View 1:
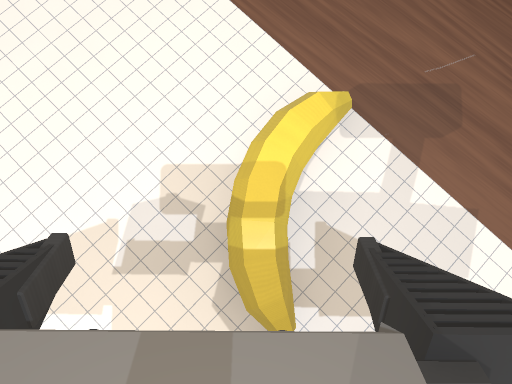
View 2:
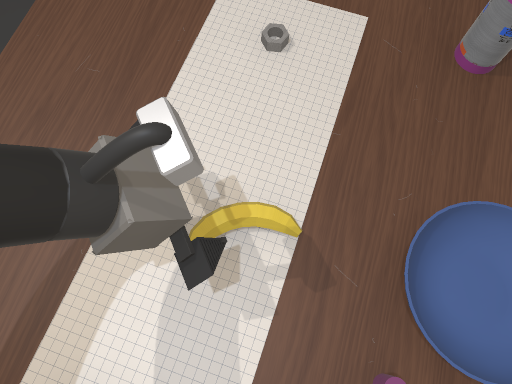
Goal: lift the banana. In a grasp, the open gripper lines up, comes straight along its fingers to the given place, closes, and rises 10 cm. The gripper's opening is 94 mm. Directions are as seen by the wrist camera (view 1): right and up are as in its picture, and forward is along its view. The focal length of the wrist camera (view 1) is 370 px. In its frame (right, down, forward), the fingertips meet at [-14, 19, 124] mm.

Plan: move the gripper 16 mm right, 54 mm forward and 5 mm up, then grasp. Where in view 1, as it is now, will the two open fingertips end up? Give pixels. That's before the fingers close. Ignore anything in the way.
[162, 220] and [358, 222]

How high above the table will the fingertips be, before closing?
9 mm

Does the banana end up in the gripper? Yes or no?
Yes
